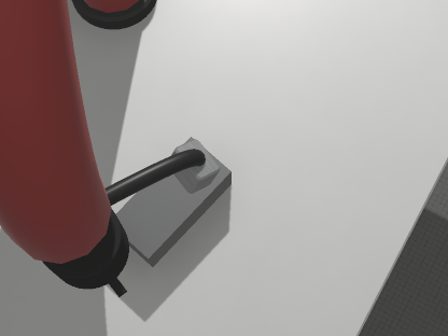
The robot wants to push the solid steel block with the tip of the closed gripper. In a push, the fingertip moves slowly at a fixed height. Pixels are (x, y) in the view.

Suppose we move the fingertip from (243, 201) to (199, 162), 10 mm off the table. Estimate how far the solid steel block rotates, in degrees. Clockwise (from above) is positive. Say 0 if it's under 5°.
-39
